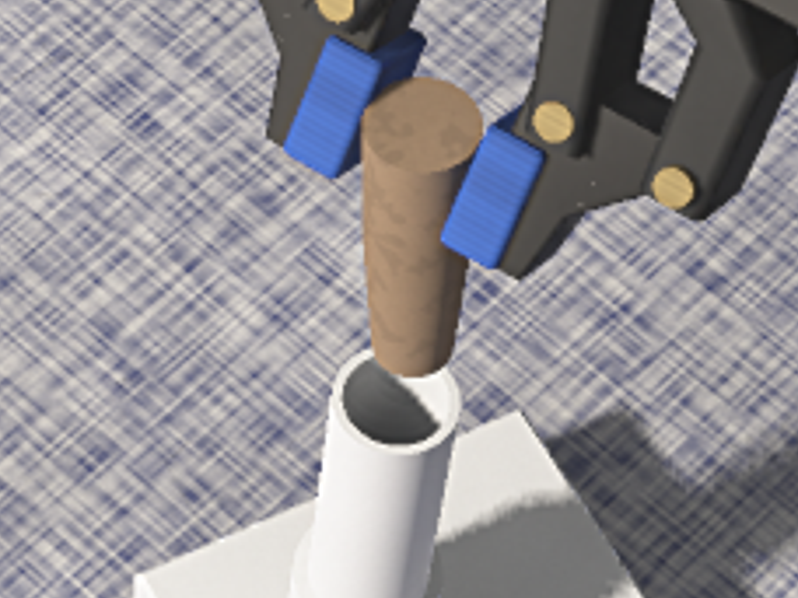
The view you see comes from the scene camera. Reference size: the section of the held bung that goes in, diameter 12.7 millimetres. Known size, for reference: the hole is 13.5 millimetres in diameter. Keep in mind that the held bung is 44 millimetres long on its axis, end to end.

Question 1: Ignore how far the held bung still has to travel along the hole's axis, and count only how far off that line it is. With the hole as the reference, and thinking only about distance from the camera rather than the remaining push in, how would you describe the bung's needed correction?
Further from the camera

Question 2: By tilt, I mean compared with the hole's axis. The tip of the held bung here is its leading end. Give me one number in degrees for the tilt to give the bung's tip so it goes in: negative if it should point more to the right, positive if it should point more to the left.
+4°

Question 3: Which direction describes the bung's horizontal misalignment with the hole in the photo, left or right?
Right

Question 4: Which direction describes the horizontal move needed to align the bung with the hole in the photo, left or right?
Left

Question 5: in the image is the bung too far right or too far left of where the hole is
too far right

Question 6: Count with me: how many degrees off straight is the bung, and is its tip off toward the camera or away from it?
2 degrees, toward the camera.
